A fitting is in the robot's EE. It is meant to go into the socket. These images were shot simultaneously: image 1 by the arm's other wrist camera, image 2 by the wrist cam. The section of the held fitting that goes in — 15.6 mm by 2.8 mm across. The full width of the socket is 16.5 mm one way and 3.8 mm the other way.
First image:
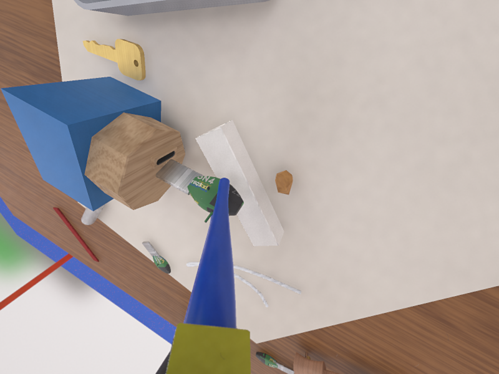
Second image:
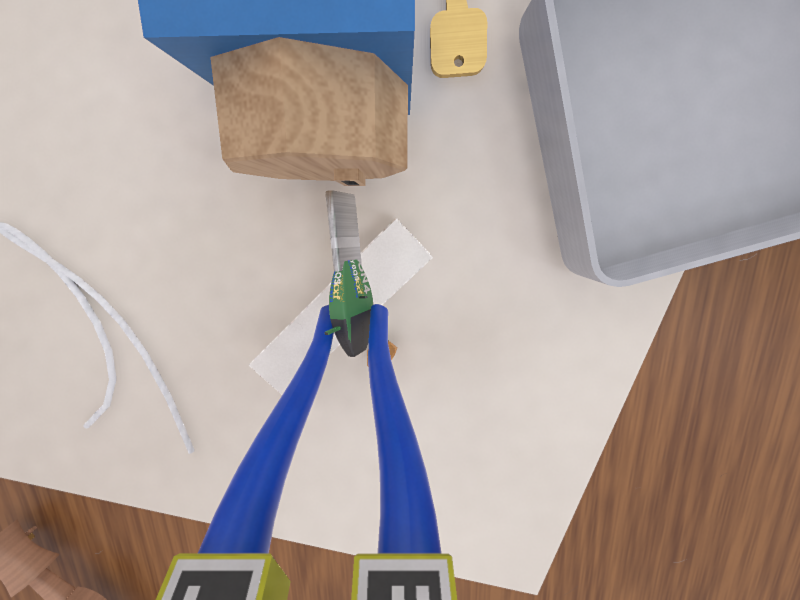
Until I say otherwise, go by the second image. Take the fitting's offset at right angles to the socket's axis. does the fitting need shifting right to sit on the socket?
yes
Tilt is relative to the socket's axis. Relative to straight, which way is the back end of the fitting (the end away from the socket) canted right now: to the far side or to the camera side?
Camera side
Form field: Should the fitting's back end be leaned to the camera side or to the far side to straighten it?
The back end should be leaned 5.2° to the far side.
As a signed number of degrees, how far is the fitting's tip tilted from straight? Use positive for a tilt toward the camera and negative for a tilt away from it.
-5.2°
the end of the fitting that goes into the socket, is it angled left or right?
left
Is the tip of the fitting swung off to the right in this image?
No.
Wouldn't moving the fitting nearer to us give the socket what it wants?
No
